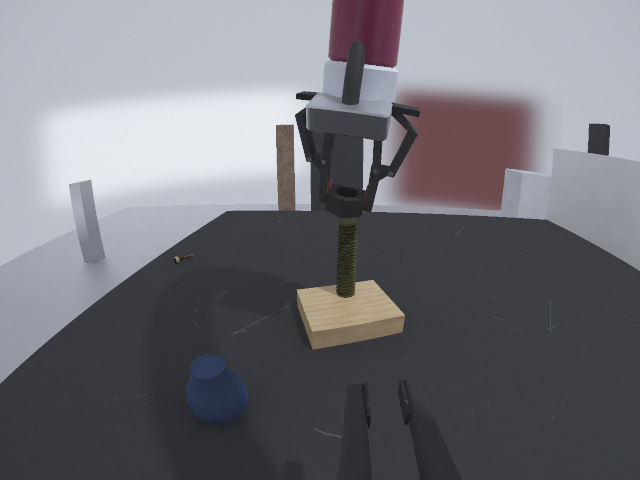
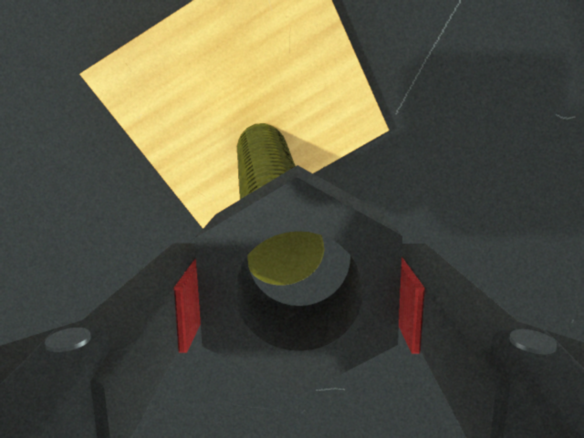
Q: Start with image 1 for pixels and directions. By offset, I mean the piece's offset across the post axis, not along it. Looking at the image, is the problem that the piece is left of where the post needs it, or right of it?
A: It's left of it.
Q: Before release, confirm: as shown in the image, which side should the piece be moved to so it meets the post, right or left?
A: Right
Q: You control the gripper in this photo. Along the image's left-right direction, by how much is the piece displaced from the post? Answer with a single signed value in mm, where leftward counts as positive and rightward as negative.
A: +3.0 mm
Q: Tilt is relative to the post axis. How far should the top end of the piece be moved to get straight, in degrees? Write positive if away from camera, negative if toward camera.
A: +17°
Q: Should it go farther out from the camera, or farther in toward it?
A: Farther out from the camera, 9.6 mm.
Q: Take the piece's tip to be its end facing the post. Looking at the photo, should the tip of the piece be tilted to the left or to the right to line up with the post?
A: To the right.
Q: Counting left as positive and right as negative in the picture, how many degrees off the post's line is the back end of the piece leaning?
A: -6°
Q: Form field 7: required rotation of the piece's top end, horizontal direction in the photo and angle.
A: Left, 6°
